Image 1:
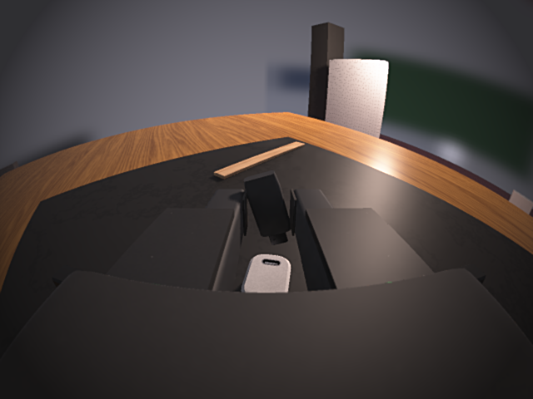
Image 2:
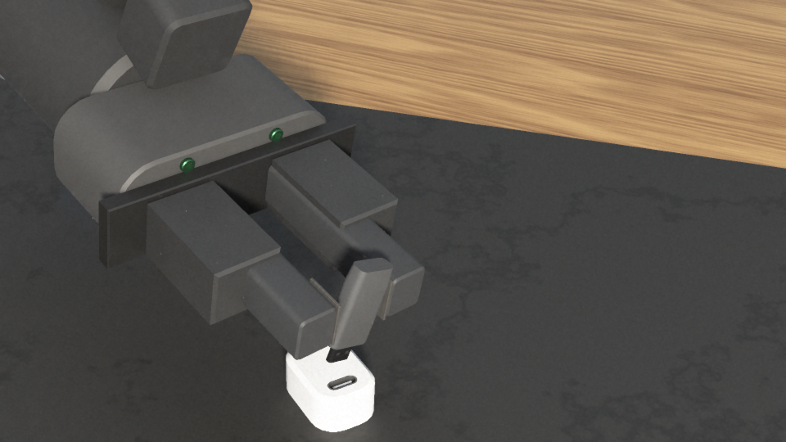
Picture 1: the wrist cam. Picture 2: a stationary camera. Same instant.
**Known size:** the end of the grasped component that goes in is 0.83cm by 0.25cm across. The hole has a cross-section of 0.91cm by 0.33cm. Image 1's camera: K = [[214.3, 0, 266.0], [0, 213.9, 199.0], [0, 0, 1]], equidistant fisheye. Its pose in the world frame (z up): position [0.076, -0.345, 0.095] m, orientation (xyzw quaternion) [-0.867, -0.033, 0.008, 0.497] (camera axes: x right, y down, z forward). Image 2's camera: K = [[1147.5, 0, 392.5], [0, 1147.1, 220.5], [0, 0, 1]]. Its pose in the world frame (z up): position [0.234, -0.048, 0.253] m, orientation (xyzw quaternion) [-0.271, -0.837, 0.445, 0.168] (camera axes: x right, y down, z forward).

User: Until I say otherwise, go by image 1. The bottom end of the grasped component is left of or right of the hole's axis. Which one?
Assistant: Right
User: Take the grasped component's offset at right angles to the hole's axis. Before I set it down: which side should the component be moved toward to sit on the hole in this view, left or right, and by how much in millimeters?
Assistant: Left, 3.6 millimeters
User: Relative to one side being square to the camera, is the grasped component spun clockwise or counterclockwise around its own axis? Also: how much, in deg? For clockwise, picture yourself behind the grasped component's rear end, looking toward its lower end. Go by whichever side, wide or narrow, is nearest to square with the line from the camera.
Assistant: Clockwise, 8°
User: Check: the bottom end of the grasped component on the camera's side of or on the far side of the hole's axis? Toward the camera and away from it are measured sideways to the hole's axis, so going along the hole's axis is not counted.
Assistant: Far side
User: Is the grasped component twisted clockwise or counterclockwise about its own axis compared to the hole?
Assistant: Counterclockwise
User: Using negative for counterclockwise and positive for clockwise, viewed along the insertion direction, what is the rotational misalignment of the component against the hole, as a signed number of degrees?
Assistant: -10°
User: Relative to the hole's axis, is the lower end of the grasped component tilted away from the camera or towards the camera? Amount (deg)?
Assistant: Towards, 5°
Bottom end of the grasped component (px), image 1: (279, 242)
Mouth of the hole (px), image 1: (271, 262)
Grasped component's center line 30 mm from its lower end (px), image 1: (262, 186)
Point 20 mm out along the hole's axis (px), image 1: (272, 232)
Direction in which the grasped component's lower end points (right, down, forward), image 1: [0.28, 0.88, 0.39]
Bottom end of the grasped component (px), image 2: (336, 359)
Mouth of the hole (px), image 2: (342, 382)
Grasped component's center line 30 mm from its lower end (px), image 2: (368, 278)
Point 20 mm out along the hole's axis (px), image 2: (343, 332)
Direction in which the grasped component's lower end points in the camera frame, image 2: [-0.33, 0.84, 0.42]
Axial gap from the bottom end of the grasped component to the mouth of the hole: 12.4 mm
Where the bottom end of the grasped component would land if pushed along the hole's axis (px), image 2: (336, 390)
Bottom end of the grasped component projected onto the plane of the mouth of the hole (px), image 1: (278, 260)
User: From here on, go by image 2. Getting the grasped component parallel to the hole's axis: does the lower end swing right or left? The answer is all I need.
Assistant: Right
